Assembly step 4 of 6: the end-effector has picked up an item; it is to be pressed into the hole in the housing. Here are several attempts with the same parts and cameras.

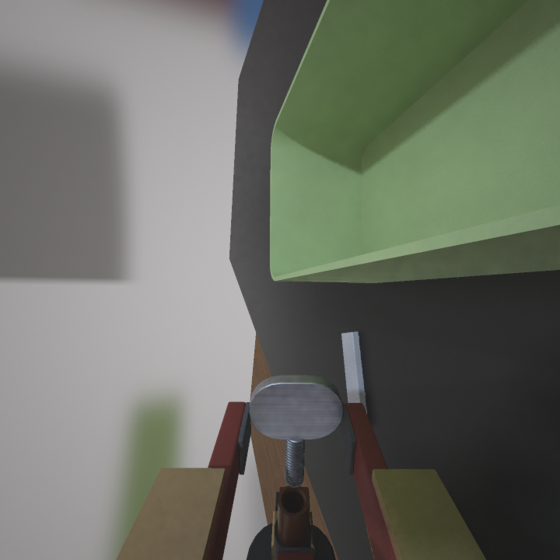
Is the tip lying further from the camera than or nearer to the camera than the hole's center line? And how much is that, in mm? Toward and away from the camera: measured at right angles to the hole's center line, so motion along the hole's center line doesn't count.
0 mm
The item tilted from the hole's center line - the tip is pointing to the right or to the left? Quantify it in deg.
0°
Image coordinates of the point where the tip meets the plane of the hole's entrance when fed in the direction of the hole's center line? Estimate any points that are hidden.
(293, 499)

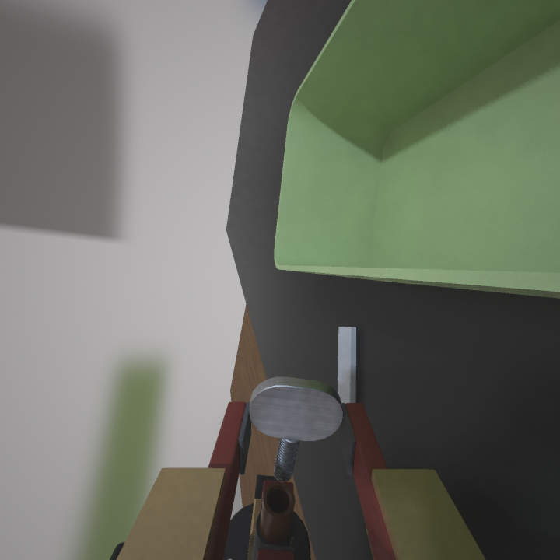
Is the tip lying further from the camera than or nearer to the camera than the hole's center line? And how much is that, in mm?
4 mm further
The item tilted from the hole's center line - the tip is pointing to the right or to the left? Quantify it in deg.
2° left
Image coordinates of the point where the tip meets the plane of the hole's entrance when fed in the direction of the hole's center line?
(280, 487)

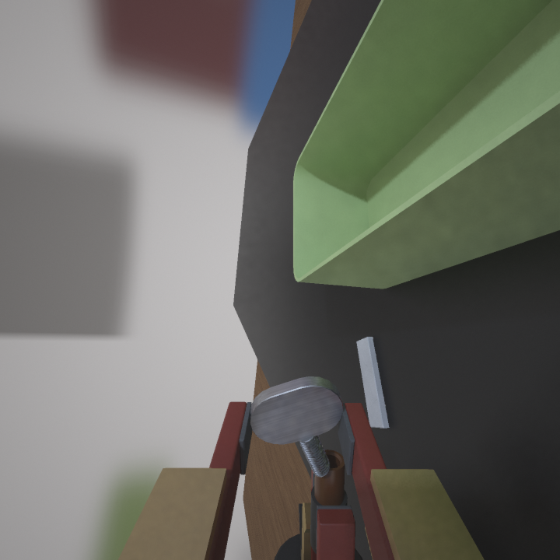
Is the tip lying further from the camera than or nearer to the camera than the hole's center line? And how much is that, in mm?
8 mm nearer
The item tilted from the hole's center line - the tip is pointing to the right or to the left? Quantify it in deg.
17° right
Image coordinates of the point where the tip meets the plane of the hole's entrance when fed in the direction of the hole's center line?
(321, 471)

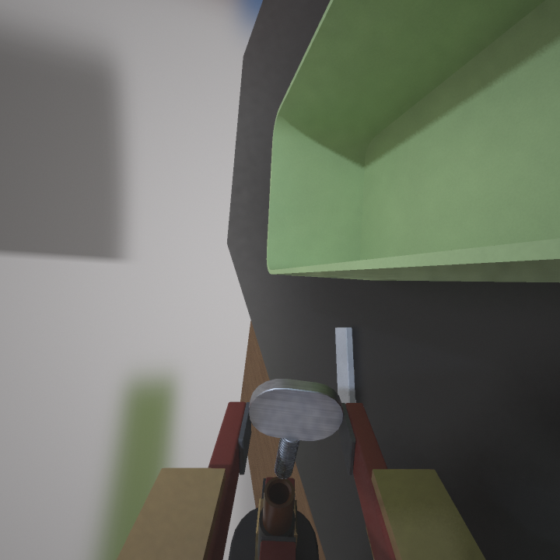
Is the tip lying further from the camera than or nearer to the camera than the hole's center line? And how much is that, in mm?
1 mm further
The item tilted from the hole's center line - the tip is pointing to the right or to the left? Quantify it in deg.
5° left
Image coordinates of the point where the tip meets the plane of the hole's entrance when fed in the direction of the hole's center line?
(281, 489)

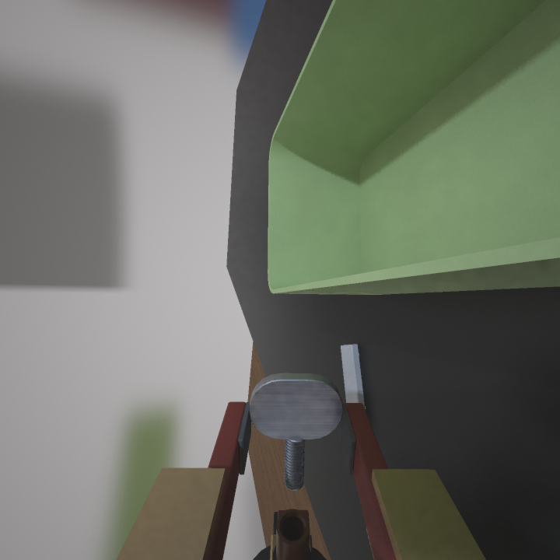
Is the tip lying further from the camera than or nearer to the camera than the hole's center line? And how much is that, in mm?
4 mm further
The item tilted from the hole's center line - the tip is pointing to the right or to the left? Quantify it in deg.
0°
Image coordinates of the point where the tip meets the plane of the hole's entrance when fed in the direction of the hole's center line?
(293, 514)

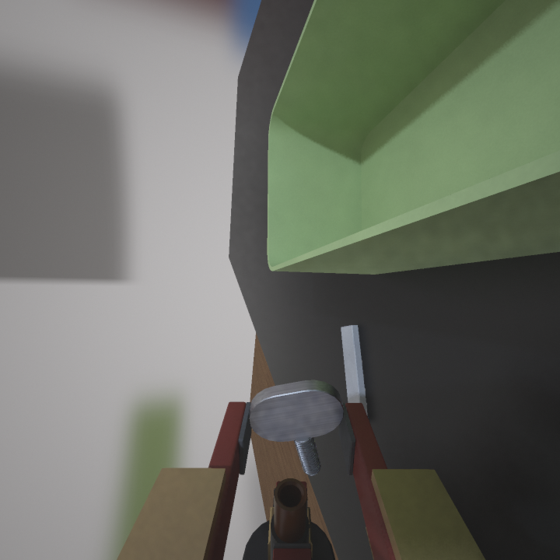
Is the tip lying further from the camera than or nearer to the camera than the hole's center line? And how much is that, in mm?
8 mm further
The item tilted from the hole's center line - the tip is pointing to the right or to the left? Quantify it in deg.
12° right
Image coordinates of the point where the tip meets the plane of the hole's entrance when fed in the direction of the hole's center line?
(311, 476)

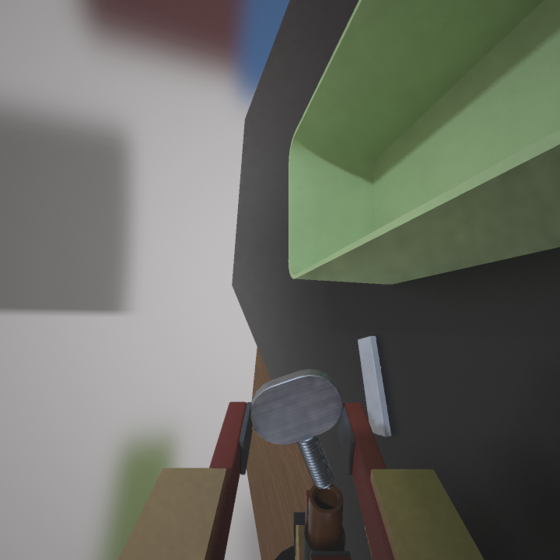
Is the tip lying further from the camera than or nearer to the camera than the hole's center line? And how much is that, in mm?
3 mm further
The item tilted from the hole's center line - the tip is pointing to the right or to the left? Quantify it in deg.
20° right
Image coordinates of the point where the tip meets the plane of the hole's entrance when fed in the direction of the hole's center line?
(324, 489)

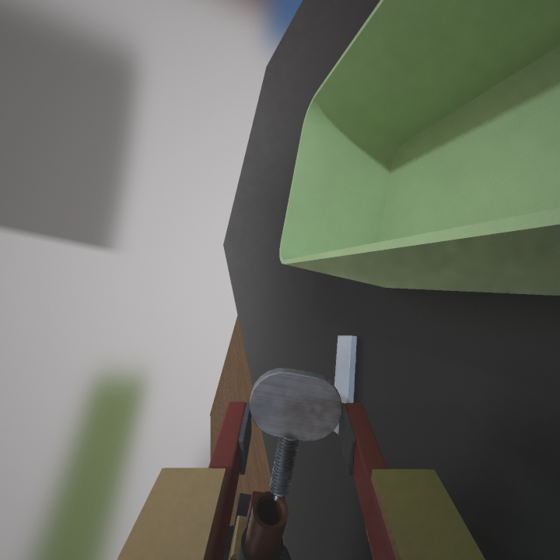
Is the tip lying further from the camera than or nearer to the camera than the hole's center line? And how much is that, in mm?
7 mm further
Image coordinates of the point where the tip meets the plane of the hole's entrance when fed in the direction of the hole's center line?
(278, 492)
